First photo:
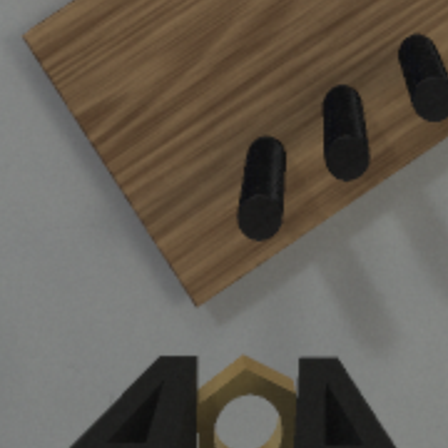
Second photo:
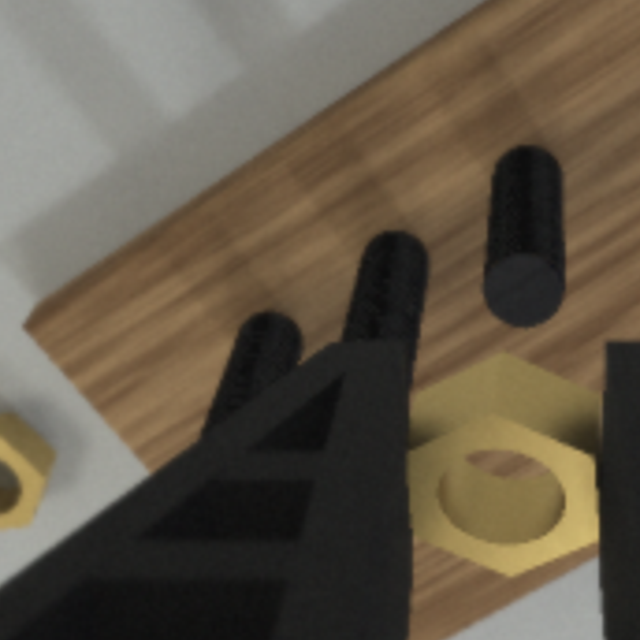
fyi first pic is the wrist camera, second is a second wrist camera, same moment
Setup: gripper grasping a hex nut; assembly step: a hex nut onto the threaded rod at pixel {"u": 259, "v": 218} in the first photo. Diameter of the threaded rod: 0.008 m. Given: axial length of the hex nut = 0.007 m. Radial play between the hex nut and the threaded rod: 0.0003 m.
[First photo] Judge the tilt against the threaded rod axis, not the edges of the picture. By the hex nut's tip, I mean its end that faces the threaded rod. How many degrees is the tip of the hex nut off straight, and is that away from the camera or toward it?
12°, away from the camera
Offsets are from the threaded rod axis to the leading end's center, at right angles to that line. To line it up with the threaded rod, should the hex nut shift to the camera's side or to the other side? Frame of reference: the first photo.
the camera's side
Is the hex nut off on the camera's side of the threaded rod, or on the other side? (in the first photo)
the other side
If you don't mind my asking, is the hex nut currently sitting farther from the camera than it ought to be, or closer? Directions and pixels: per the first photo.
farther
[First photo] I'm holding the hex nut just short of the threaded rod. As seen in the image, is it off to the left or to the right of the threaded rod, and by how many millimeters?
To the right, 1 mm
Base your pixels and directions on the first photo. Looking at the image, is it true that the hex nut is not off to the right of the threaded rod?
No
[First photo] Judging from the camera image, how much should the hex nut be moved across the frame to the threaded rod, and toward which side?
1 mm toward the left
